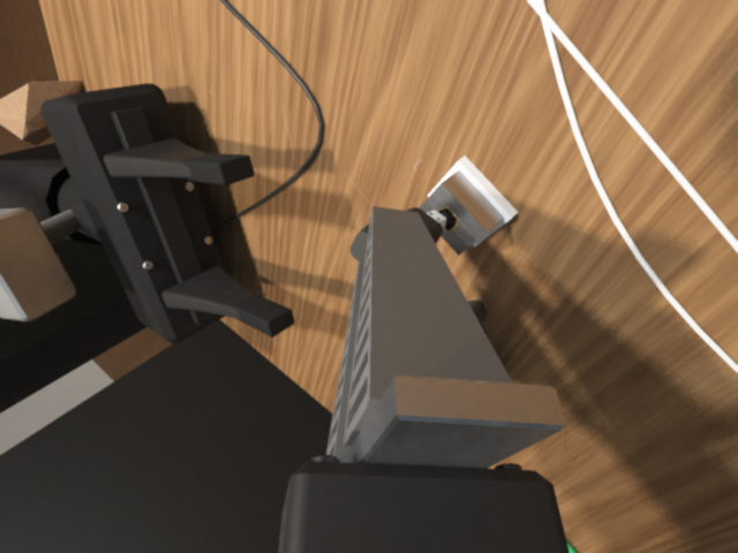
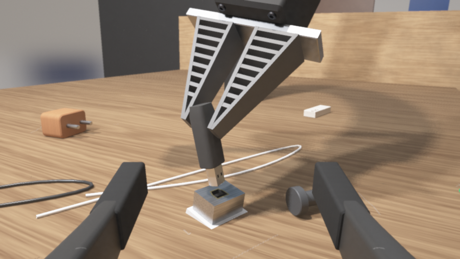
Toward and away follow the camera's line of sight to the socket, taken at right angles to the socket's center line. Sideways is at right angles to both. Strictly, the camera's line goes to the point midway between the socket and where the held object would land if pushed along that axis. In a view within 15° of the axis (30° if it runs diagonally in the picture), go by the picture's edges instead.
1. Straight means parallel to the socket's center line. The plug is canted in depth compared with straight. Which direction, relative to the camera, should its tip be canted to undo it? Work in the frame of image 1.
Toward the camera
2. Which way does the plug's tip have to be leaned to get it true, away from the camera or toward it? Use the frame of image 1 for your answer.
Toward
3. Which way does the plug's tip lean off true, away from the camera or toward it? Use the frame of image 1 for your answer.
Away
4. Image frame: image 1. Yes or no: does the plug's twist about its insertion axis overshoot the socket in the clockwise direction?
No
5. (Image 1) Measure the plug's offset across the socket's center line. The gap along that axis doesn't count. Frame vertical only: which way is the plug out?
Toward the top
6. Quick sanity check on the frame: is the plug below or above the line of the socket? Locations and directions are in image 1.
Above
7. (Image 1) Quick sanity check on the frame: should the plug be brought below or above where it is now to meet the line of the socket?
Below
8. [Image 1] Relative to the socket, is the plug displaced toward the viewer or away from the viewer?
Toward the viewer
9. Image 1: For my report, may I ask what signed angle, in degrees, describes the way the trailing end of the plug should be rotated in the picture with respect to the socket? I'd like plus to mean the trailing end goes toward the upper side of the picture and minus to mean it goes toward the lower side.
-6°
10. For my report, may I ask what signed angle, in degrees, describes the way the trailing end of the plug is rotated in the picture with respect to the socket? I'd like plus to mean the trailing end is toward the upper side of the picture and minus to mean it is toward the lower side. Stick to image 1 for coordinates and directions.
+6°
